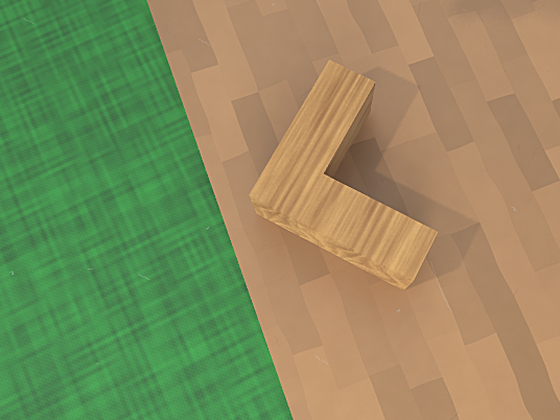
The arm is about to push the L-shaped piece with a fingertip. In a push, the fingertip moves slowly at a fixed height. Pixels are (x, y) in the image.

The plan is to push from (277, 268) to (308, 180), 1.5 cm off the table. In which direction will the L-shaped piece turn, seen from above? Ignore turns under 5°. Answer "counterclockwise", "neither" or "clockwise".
clockwise
